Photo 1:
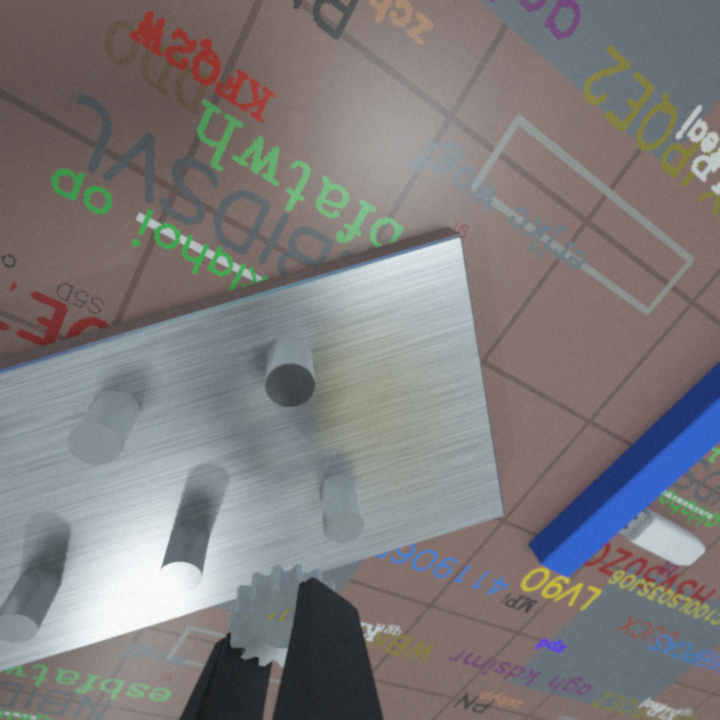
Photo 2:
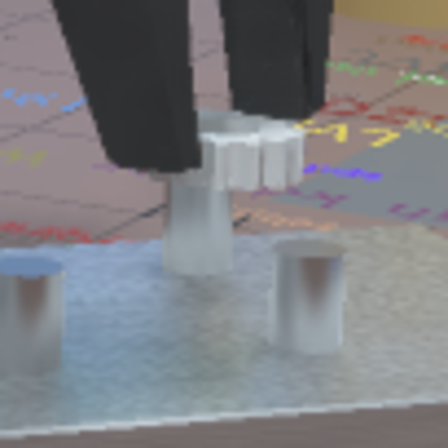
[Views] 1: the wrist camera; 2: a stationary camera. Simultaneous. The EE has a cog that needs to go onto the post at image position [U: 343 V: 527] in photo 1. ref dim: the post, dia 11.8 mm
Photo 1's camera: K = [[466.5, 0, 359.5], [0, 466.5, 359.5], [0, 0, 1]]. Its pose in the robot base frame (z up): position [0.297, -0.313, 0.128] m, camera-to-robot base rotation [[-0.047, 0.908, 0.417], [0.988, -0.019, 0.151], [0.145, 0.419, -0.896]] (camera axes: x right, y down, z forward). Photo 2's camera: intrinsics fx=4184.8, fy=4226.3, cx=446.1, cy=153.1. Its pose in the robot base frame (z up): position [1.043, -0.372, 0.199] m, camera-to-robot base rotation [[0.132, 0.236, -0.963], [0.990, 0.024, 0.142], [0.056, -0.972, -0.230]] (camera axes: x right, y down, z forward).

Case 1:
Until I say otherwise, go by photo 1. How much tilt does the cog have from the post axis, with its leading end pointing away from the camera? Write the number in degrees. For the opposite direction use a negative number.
1.5
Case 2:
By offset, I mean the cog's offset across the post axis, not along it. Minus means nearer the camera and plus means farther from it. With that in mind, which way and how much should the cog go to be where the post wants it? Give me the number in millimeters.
-9 mm
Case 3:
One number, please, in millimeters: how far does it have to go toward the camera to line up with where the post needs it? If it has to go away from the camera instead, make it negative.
+9 mm
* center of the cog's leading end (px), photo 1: (285, 603)
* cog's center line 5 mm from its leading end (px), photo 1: (285, 620)
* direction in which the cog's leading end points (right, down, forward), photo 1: [-0.17, -0.39, 0.90]
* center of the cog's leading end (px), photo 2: (216, 171)
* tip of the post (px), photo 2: (309, 248)
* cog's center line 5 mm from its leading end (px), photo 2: (218, 140)
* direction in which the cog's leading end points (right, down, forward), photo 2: [-0.08, 0.98, 0.20]
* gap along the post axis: 15 mm
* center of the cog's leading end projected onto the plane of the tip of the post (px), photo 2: (212, 262)
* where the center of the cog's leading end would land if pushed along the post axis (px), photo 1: (285, 557)
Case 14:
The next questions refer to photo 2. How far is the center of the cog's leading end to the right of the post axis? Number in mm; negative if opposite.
-15
